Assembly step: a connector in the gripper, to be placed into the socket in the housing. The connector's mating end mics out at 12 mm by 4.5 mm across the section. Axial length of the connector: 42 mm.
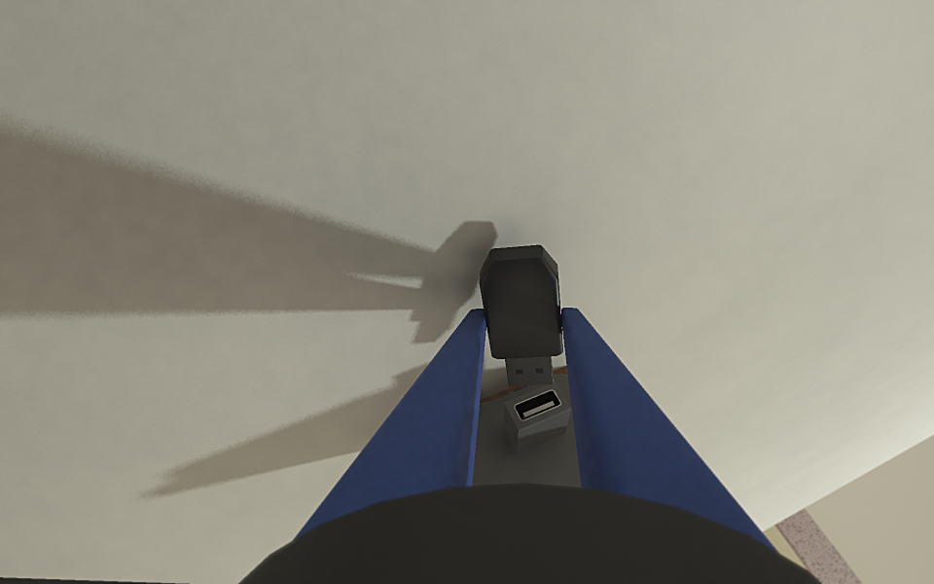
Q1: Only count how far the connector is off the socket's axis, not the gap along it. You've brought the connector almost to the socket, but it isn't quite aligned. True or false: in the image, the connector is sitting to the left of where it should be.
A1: True

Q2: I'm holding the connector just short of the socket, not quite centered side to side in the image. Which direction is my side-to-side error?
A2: Leftward.

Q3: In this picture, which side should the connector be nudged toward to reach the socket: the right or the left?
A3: It should be nudged toward the right.

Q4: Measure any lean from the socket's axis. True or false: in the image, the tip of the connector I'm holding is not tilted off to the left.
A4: True

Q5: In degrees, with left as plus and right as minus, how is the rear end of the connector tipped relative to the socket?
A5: +9°

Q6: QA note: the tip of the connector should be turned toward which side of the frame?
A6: Left

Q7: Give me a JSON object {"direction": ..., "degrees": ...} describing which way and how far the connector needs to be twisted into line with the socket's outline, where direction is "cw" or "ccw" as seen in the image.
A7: {"direction": "ccw", "degrees": 26}

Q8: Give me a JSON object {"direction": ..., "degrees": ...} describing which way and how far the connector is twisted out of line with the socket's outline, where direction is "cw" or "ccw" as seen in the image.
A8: {"direction": "cw", "degrees": 26}

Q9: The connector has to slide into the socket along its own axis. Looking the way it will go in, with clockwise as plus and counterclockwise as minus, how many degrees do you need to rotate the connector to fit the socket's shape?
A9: -26°

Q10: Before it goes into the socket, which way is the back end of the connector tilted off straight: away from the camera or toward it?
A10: The back end is tilted 13° away from the camera.

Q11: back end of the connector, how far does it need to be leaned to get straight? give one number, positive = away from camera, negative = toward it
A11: -13°

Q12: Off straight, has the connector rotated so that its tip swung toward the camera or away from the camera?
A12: Toward the camera
